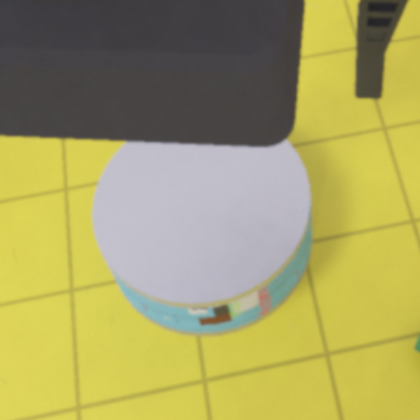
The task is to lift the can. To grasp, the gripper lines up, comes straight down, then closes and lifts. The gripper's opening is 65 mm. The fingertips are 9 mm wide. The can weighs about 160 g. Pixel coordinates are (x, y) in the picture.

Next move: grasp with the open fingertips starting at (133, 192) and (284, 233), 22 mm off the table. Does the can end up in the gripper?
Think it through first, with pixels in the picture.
Way in: a finger hits the can at (305, 211).
Answer: No
